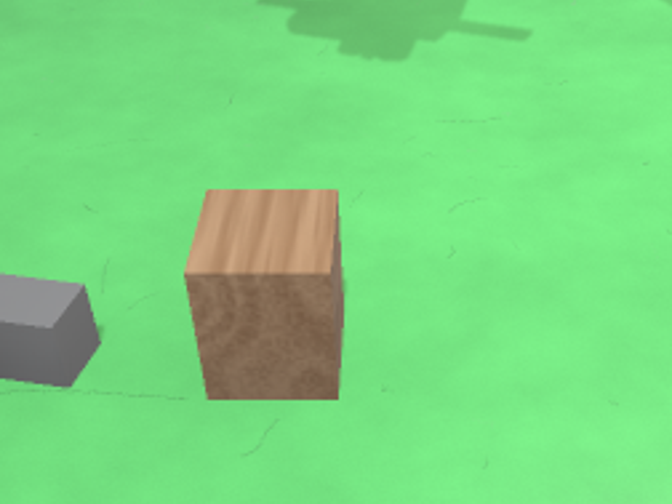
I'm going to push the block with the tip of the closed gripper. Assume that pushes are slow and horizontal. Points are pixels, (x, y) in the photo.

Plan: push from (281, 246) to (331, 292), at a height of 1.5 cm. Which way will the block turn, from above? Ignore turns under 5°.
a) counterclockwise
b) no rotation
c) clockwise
c
